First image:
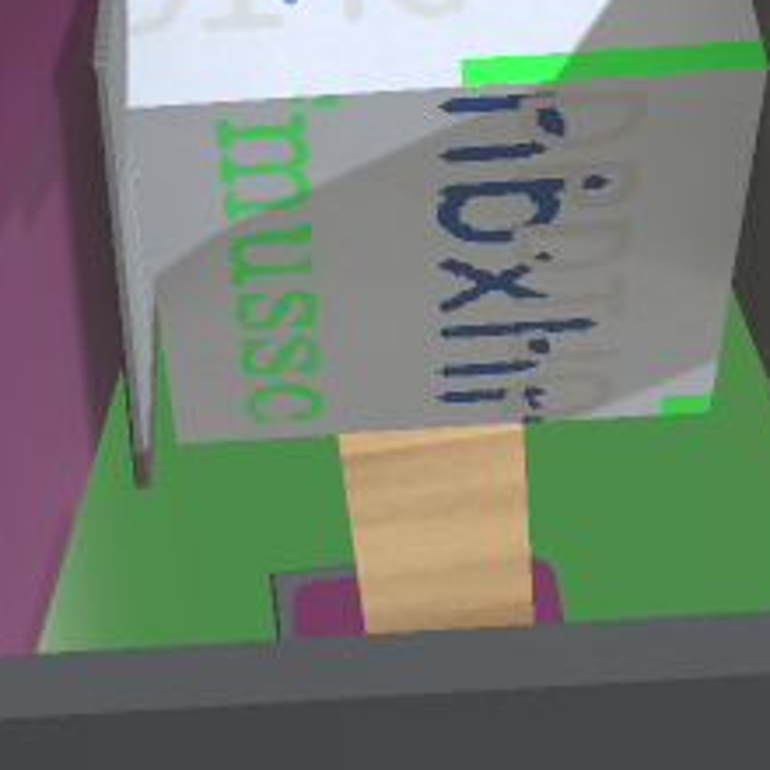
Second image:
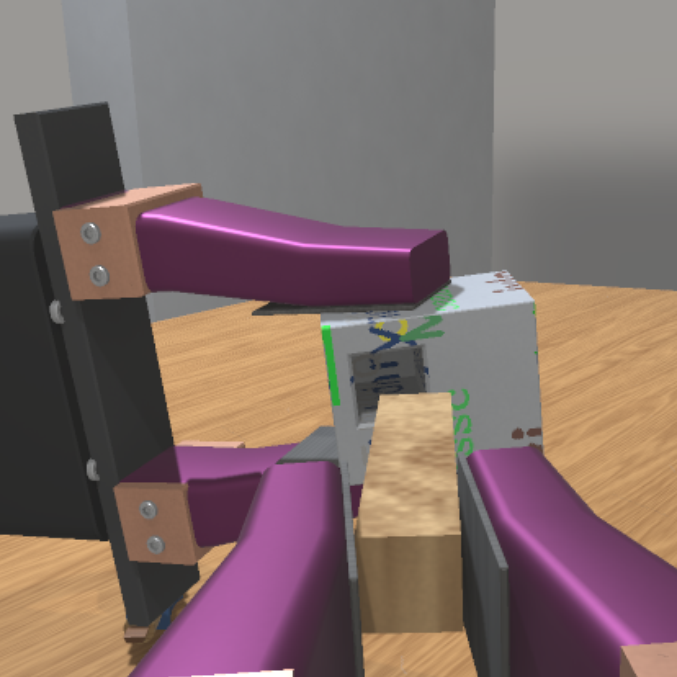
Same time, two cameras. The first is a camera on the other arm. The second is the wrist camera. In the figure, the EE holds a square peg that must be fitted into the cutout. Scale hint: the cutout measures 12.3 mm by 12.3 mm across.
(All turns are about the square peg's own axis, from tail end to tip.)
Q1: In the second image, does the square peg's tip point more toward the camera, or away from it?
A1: Away
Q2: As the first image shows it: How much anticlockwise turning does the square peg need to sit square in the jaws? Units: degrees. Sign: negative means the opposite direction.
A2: 0
